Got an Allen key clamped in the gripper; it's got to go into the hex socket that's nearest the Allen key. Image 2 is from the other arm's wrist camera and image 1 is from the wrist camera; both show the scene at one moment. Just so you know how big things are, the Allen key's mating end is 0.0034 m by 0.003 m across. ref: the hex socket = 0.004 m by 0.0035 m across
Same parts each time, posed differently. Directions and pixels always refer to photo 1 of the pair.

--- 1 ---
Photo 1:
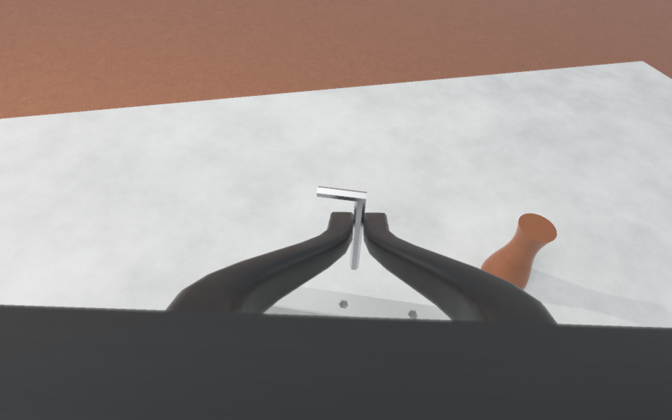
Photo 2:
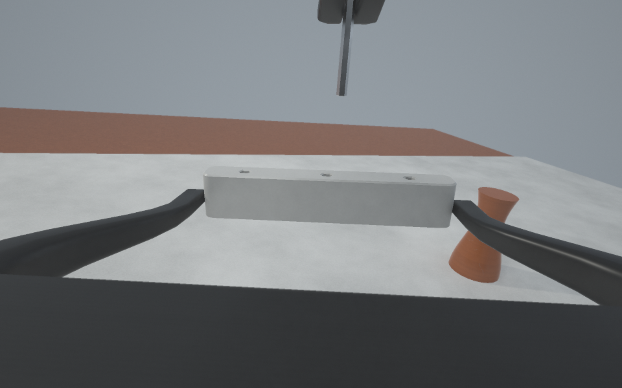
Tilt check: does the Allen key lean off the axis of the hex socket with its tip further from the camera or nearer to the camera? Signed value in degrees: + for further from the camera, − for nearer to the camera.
2
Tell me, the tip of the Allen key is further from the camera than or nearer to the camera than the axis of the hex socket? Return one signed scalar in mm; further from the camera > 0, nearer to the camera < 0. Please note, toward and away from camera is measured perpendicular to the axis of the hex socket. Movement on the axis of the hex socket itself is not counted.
-0.6
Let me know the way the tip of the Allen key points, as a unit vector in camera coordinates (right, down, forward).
[-0.02, 0.67, 0.74]

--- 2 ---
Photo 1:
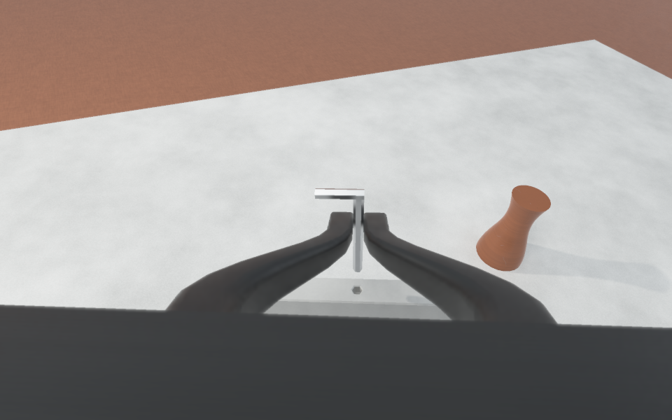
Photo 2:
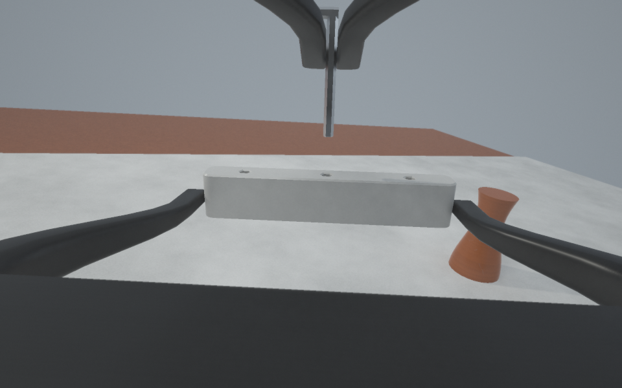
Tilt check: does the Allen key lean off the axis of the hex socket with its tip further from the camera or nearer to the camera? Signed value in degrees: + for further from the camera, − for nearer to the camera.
0
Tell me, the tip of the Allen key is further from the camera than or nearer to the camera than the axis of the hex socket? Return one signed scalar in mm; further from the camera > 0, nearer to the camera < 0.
-0.1
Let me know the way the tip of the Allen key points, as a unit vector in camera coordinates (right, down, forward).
[0.03, 0.71, 0.71]

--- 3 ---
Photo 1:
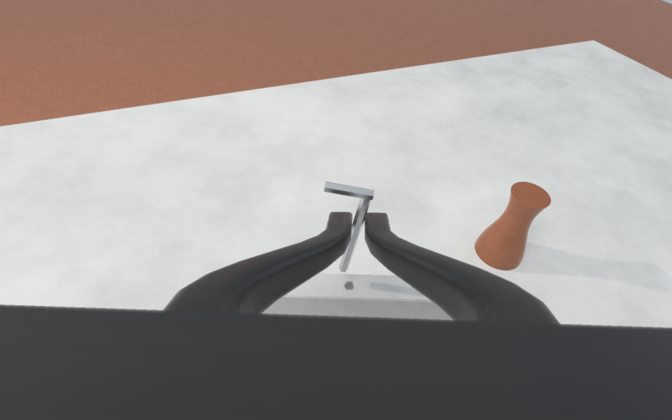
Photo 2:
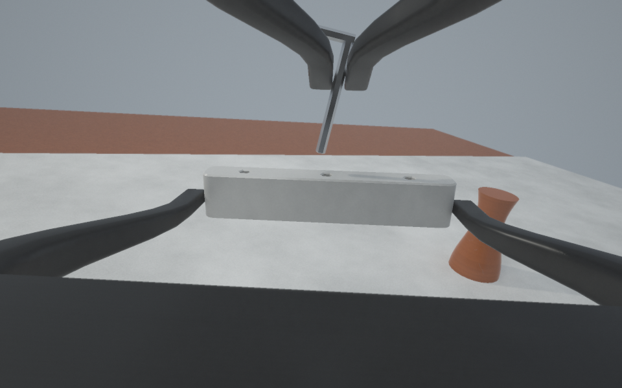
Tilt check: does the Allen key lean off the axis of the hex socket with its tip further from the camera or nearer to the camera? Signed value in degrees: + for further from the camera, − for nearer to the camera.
0
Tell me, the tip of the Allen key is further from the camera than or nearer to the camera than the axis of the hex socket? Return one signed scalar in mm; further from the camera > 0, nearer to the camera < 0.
2.0
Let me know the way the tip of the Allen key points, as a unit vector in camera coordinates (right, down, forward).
[-0.19, 0.71, 0.68]

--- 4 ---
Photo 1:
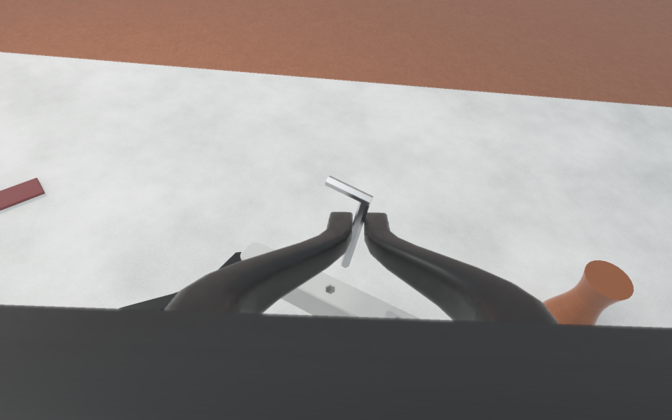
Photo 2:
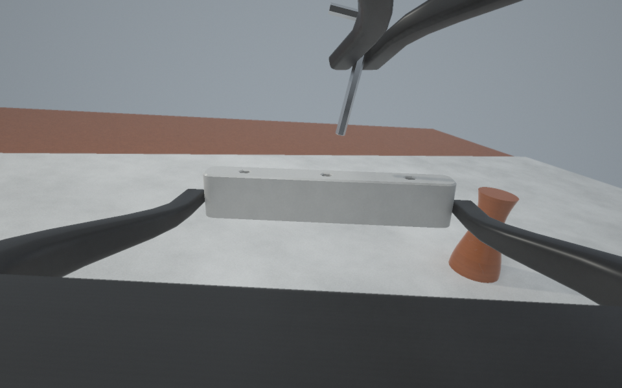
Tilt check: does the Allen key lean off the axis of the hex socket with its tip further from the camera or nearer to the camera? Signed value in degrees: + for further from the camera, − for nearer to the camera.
6
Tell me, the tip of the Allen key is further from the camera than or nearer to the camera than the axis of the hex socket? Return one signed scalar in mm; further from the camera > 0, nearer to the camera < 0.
1.6
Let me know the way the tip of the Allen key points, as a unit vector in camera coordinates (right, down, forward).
[-0.15, 0.63, 0.76]
